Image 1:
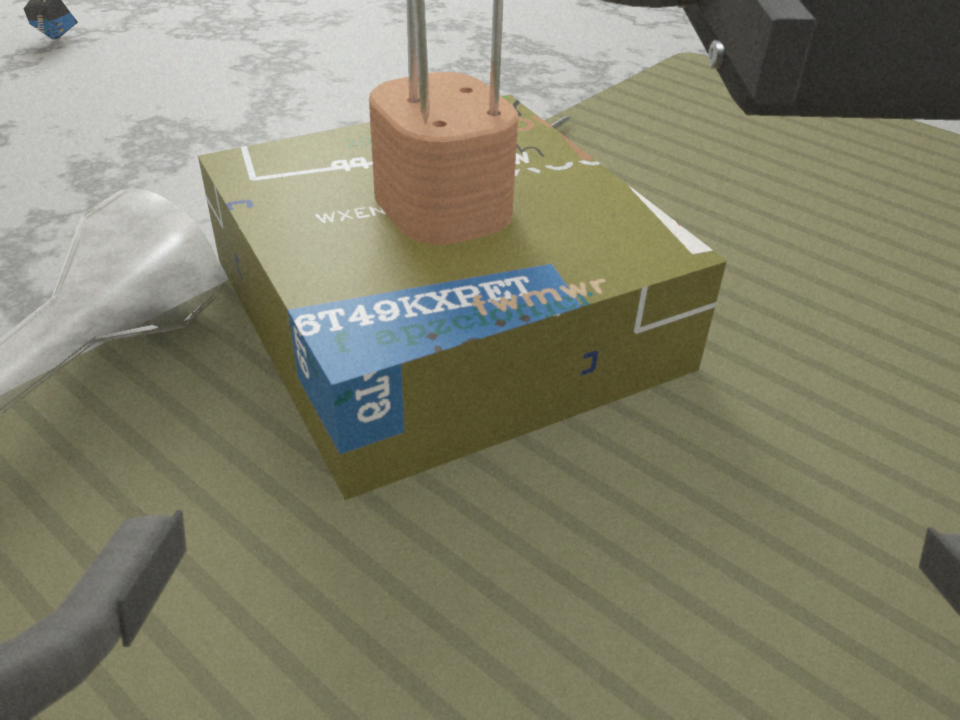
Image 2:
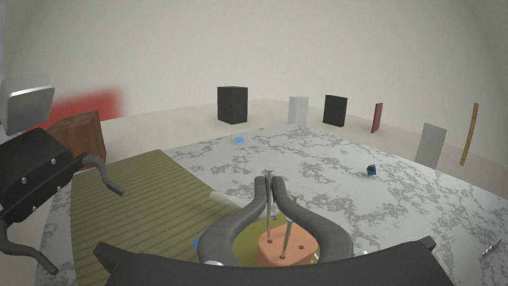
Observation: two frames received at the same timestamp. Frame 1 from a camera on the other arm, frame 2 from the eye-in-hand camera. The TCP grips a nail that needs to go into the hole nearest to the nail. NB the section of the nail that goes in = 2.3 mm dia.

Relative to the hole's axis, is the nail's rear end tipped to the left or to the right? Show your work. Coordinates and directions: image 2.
Lower end at (268, 237)
30 mm back along its center line: (269, 199)
If it were straight, that would be at (272, 200)
The difference has a component of 3.4 px to the left
At about 1.9 px/mm, that's 3.4 / 1.9 = 1.8 mm
Its rear end leans asin(1.8 / 30) = 3° that way, so its lower end points to the right
=> Left
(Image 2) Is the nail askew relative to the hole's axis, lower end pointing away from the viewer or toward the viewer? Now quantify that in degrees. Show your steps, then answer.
Lower end at (268, 237)
30 mm back along its center line: (269, 199)
If it were straight, that would be at (272, 200)
The difference has a component of 0.9 px away from the viewer
At about 1.15 px/mm, that's 0.9 / 1.15 = 0.8 mm
Its rear end leans asin(0.8 / 30) = 2° that way, so its lower end points toward the viewer
=> Toward, 2°
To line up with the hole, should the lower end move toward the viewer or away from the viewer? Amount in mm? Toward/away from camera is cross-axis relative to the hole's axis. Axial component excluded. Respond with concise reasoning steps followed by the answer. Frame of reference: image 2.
Image 2: lower end at (268, 237), hole at (269, 241)
Image 1: lower end at (425, 124), hole at (439, 123)
Let g be the gap along the axis, d the offset away from image 2's camera, and s the offset to the right in image 2
s ≈ -1.2 mm
In image 2 it looks 2.3 mm out along the axis: 0.64 g + 0.77 d + 0.01 s = 2.3
In image 1 it looks -0.1 mm out along the axis: 0.91 g + 0.08 d + 0.42 s = -0.1
Solving: g = 0.2 mm, d = 2.8 mm
=> Toward, 2.8 mm
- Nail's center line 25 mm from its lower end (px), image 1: (419, 11)
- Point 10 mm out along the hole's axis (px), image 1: (439, 80)
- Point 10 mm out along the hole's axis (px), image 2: (271, 230)
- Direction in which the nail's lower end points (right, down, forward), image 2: [0.03, 0.95, 0.31]
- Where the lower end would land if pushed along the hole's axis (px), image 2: (268, 237)
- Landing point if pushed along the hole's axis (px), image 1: (425, 124)
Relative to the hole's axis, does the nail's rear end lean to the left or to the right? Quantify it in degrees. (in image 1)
Left, 2°
